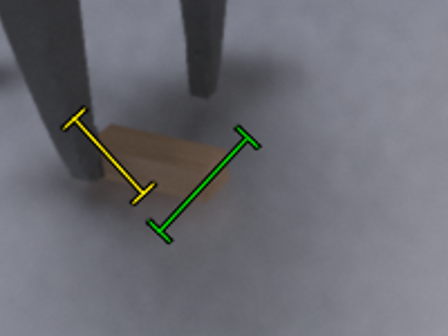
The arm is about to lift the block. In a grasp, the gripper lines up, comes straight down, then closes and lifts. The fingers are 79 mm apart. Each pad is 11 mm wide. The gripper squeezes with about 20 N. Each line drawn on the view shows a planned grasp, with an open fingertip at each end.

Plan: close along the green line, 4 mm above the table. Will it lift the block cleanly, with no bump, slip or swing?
Yes
